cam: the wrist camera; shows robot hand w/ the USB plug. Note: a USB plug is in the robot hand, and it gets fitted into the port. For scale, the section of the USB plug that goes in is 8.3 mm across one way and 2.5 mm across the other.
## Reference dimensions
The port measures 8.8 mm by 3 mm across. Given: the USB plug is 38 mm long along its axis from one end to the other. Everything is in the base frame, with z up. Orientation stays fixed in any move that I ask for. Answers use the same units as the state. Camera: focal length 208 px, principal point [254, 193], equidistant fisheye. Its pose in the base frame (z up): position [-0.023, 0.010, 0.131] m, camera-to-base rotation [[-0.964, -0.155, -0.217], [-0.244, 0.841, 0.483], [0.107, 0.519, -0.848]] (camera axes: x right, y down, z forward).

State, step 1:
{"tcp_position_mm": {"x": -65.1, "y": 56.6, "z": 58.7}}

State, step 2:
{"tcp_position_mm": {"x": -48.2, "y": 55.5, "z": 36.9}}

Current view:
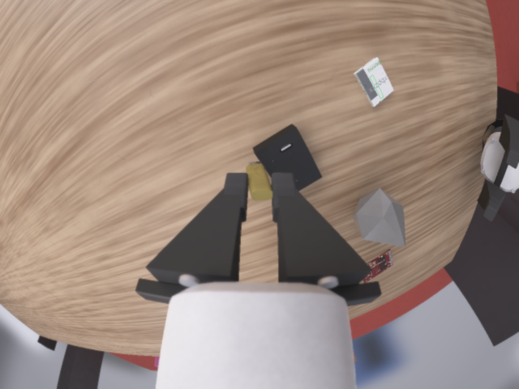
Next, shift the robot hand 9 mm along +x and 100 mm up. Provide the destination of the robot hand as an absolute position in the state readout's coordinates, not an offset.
{"x": -39.2, "y": 55.5, "z": 136.9}

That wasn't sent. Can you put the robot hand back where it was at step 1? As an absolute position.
{"x": -65.1, "y": 56.6, "z": 58.7}

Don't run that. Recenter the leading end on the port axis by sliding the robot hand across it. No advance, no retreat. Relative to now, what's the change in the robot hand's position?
{"x": -17.8, "y": -13.7, "z": 0.0}
